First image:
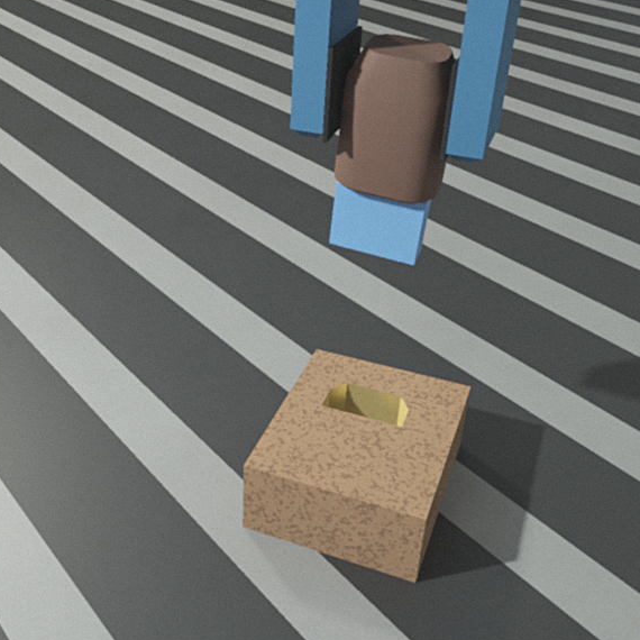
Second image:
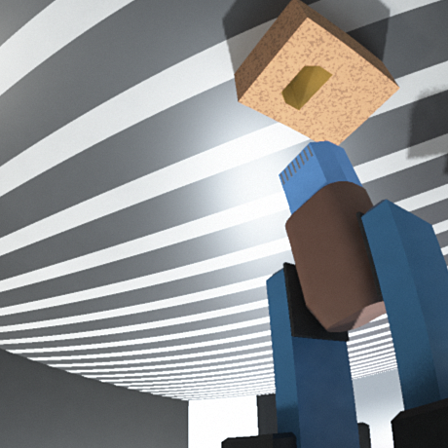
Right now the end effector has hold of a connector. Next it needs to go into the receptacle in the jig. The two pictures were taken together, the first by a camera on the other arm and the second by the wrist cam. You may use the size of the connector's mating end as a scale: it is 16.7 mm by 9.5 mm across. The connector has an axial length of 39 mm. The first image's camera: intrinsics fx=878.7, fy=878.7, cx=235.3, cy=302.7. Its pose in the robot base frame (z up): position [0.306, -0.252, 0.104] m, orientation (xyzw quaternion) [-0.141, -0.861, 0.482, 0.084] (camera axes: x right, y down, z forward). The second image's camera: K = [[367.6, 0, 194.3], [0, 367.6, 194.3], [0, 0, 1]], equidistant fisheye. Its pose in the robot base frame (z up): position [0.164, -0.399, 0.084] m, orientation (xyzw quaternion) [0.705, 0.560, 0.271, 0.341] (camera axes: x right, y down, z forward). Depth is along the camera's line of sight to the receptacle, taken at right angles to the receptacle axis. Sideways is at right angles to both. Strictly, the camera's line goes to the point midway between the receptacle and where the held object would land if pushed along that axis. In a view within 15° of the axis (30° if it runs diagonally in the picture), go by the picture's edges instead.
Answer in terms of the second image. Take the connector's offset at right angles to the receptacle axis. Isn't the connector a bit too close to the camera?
Yes
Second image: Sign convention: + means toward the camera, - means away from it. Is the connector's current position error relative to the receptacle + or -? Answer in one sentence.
The error is +.
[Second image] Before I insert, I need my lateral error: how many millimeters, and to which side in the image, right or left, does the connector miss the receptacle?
6 mm, left
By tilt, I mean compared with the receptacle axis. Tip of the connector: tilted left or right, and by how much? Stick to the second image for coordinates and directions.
Left by 6°
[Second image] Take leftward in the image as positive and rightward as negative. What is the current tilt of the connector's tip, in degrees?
6°
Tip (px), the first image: (377, 242)
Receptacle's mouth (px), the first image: (367, 402)
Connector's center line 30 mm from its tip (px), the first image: (401, 97)
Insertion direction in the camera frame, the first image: [-0.01, 0.85, 0.52]
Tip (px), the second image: (307, 164)
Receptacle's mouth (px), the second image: (304, 86)
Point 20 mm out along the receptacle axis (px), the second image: (320, 129)
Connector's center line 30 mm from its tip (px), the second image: (349, 276)
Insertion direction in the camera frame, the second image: [0.00, -0.78, 0.62]
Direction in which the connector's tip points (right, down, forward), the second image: [-0.10, -0.77, 0.63]
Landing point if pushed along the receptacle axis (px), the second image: (283, 83)
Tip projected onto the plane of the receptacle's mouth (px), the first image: (362, 382)
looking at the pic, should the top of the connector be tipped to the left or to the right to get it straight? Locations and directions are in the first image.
left
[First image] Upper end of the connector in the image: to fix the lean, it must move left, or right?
left
